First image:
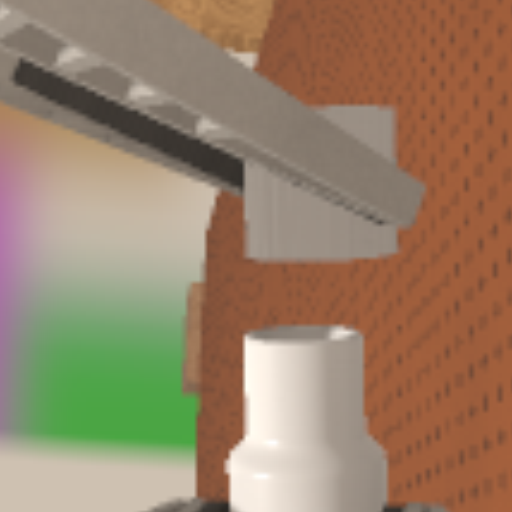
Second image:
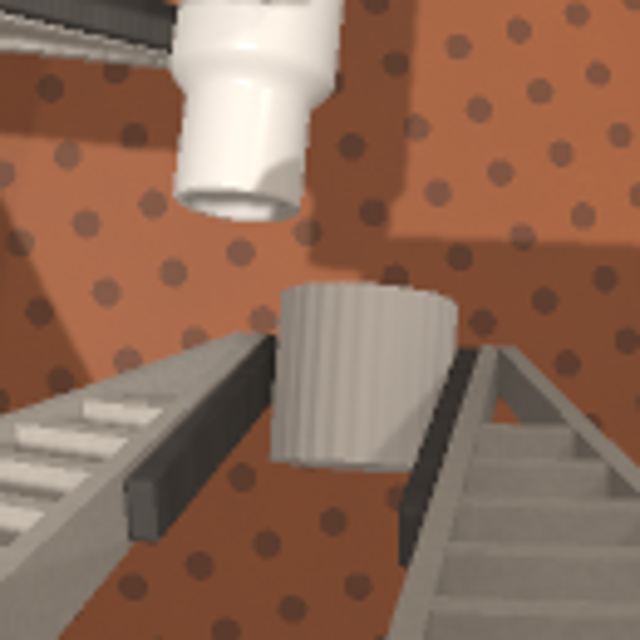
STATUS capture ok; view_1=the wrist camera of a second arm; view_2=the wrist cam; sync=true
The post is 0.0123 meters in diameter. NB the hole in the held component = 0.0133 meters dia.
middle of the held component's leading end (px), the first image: [322, 254]
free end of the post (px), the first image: [302, 333]
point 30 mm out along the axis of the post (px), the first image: [299, 37]
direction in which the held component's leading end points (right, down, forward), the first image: [0.02, 1.00, 0.06]
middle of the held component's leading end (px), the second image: [369, 301]
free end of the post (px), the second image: [236, 206]
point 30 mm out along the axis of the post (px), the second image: [210, 525]
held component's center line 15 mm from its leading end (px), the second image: [360, 452]
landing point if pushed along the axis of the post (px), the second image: [373, 233]
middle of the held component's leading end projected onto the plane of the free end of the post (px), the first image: [323, 313]
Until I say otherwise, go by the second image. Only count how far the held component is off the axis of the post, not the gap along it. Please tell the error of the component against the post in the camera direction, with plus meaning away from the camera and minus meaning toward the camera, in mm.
+5 mm
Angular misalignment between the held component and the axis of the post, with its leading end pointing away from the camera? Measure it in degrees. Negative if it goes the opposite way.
1
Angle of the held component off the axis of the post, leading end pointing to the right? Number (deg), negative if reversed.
0
